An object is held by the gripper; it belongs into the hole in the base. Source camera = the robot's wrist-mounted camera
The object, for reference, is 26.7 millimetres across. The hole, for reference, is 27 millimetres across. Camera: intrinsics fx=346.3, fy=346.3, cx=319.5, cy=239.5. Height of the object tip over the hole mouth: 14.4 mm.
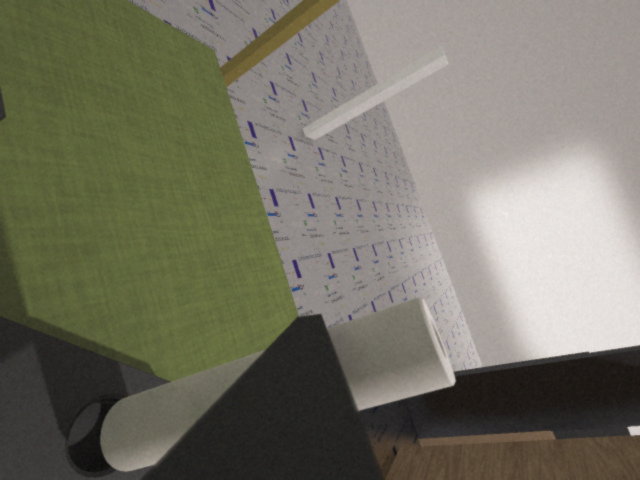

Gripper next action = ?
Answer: Swing the object's tail end 7° toward the bottom of the picture and 10° nearer to the camera, pivoting on its tip. Move the object 0.6 mm toward the top of the picture and 2.3 mm nearer to the camera. Then slide it straight in.
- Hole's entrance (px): [107, 433]
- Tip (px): [131, 431]
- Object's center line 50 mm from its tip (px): [234, 400]
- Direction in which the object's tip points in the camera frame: [-0.89, 0.37, 0.27]
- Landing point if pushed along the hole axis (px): [112, 434]
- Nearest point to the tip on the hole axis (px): [126, 430]
